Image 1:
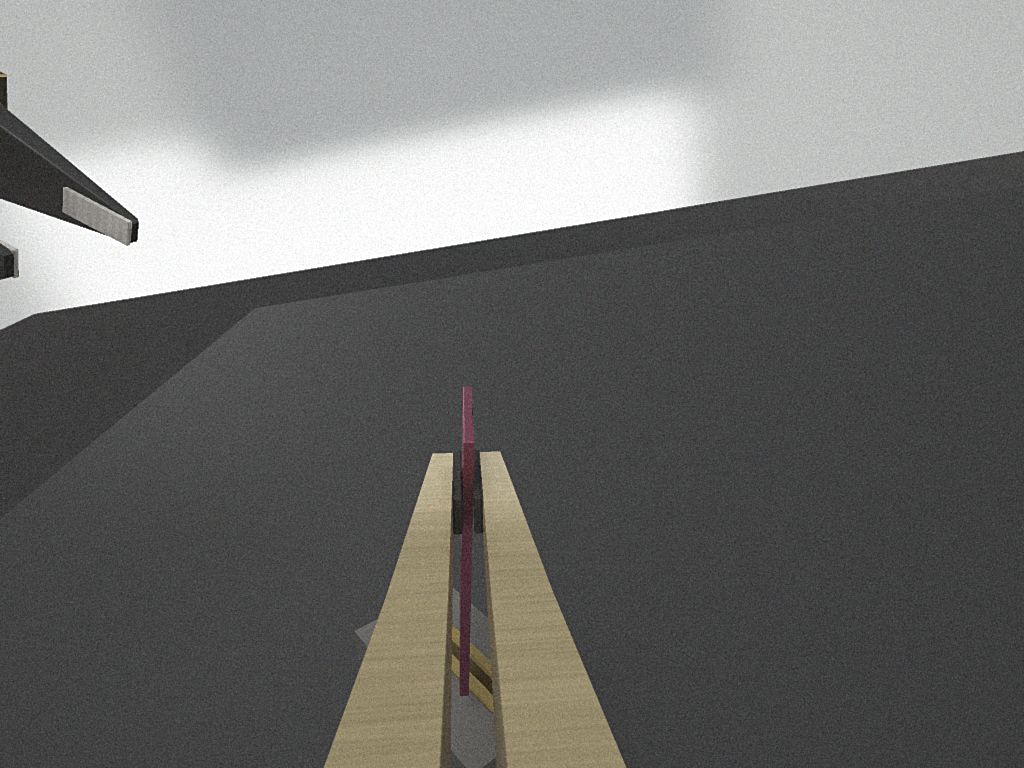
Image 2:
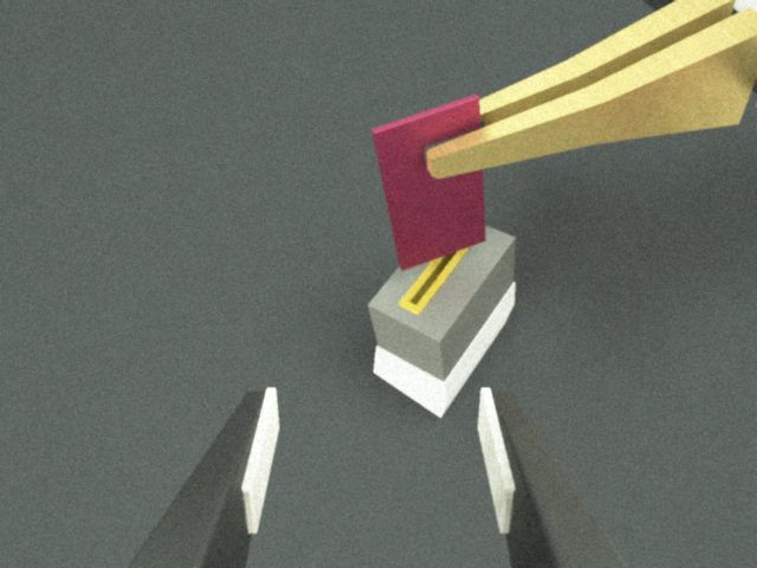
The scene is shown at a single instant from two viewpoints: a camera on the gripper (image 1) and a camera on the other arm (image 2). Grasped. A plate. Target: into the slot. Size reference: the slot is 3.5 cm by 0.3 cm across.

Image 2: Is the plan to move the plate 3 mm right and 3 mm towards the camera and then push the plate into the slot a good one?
Not yet. That move goes the wrong way. Tilt the plate's rear end 2.1° towards the camera, pivoting on its tip. Roll it 36.0° counterclockwise, as seen from its rear end. Move the plate 3 mm left and 3 mm towards the camera. Then guide it straight in.
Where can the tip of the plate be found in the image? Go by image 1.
(463, 641)
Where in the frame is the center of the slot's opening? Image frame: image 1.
(458, 651)
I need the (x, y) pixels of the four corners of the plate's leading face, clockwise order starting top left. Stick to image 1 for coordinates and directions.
(459, 597), (467, 597), (468, 696), (459, 696)
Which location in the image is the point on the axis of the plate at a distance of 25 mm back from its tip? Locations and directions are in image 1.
(465, 560)
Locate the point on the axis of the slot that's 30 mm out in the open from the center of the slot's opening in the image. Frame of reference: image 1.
(454, 557)
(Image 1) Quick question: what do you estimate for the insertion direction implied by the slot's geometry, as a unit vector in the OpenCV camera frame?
[0.00, 0.95, 0.32]
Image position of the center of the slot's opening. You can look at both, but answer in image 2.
(437, 270)
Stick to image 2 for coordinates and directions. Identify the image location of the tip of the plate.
(443, 254)
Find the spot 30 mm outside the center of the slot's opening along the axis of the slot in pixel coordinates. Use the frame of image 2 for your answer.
(432, 217)
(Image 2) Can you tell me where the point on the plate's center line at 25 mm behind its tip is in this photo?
(437, 207)
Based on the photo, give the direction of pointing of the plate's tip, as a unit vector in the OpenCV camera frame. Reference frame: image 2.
[0.16, 0.62, 0.77]
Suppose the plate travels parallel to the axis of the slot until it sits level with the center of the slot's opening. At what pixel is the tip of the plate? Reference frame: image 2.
(443, 264)
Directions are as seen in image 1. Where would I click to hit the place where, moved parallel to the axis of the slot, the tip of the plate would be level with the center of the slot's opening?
(464, 660)
